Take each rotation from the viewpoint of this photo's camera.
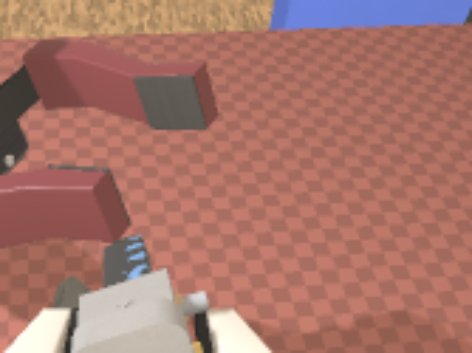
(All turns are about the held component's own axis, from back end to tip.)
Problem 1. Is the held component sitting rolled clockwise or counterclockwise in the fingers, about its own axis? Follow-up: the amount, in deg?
Counterclockwise, 18°
